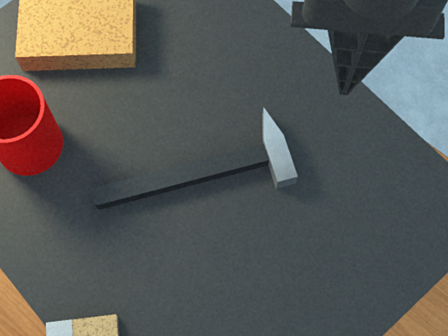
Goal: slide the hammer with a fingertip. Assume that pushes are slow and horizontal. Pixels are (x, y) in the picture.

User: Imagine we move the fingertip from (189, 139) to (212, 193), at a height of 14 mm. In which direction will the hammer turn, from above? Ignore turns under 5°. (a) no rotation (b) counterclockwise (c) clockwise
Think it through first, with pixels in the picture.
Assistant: In the picture, it goes mostly down.
The center of mass is at (264, 156).
The push's line passes left of the center of mass.
Pushing down, left of the center of mass, turns it counterclockwise.
Answer: b
